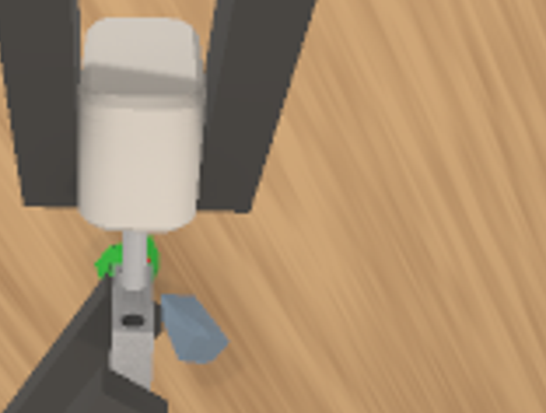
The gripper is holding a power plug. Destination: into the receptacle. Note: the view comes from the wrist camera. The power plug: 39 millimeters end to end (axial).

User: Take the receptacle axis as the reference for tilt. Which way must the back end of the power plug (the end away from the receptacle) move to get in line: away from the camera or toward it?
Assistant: Away from the camera

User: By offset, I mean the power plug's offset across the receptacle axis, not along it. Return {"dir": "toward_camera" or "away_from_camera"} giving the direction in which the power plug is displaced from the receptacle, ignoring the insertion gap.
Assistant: {"dir": "toward_camera"}

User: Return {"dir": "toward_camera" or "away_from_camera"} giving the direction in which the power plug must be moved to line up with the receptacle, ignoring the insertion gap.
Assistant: {"dir": "away_from_camera"}

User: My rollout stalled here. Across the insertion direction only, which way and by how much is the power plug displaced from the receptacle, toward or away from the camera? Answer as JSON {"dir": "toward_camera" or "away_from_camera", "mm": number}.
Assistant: {"dir": "toward_camera", "mm": 5.8}
